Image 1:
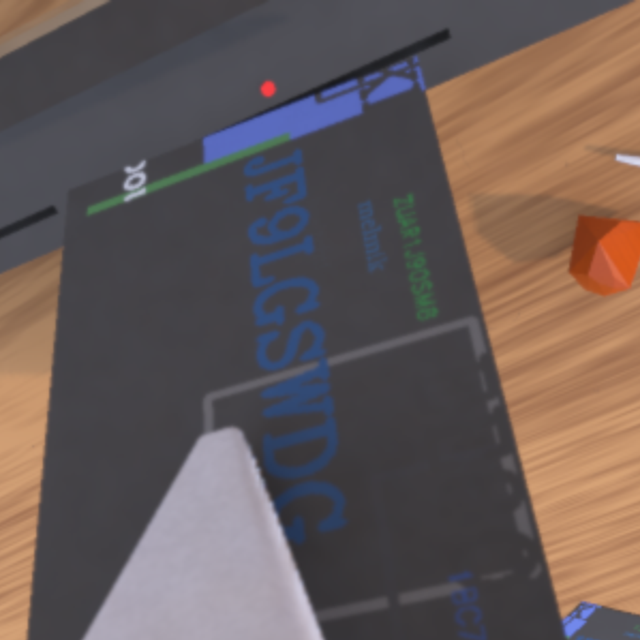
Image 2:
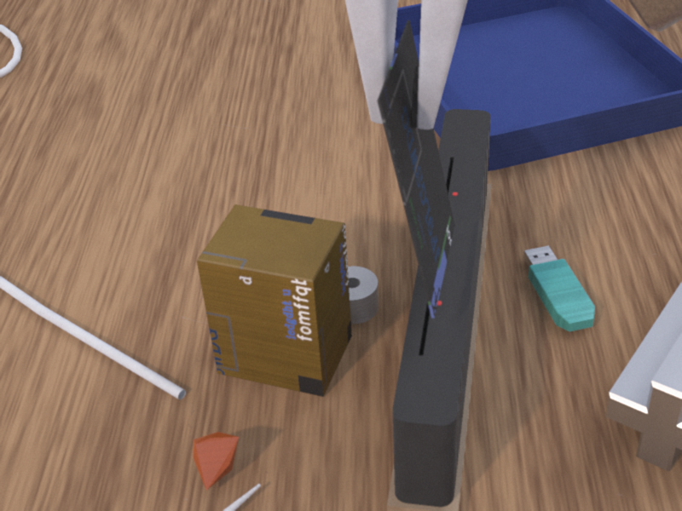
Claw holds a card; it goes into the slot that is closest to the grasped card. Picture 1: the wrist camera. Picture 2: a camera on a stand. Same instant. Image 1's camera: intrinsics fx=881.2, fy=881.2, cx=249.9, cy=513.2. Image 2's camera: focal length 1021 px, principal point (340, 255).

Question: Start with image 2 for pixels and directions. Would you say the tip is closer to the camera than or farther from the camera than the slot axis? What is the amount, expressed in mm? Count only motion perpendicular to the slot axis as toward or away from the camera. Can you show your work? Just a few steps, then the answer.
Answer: Image 2: tip at (444, 269), slot at (429, 302)
Image 1: tip at (233, 128), slot at (277, 110)
Let g be the gap along the axis, d the offset away from image 2's camera, and s the offset to the right in image 2
s ≈ 5.3 mm
In image 2 it looks 12.1 mm out along the axis: 0.74 g + 0.67 d - 0.01 s = 12.1
In image 1 it looks -6.5 mm across the axis (right is positive): -0.9 d - 0.43 s = -6.5
Solving: g = 12.2 mm, d = 4.7 mm
Answer: farther, 4.7 mm
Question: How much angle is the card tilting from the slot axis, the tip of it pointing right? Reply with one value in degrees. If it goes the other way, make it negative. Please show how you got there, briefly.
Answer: Tip at (444, 269)
50 mm back along its center line: (416, 153)
If it were straight, that would be at (446, 155)
The difference has a component of 29.3 px left
At about 3.01 px/mm, that's 29.3 / 3.01 = 9.7 mm
Its rear end leans asin(9.7 / 50) = 11° that way, so its tip points right
Answer: 11
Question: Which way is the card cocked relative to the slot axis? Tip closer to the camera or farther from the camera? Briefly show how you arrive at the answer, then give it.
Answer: If it were straight, the card would be seen about 49° from end-on
It's seen about 53° from end-on
Its rear end leans 53 - 49 = 4° farther from the camera, so its tip points closer to the camera
Answer: closer
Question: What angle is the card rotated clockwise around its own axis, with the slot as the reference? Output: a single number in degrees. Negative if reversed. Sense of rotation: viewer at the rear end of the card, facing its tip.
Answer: 2
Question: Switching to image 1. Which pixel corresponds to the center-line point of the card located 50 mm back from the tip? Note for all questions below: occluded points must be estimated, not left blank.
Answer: (249, 399)
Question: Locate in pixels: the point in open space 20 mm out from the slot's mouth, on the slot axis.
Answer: (279, 169)
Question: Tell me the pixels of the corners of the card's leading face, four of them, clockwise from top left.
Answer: (76, 186), (406, 59), (407, 64), (79, 190)
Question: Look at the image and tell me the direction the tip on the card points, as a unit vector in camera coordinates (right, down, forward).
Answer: [-0.05, -0.85, 0.53]
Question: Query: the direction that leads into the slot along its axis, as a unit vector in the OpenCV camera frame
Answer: [0.00, -0.73, 0.68]
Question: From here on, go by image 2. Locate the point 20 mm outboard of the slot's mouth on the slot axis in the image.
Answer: (429, 261)
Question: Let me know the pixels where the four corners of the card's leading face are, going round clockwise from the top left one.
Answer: (452, 227), (454, 227), (435, 315), (432, 316)
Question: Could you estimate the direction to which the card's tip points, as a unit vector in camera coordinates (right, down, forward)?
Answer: [0.24, 0.79, 0.57]
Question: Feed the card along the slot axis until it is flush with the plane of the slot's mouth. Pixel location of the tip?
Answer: (443, 294)
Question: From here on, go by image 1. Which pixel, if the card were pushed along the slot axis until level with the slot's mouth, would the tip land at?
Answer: (234, 94)
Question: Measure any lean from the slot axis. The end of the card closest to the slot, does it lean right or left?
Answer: It leans left.
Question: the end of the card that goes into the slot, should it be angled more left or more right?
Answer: right
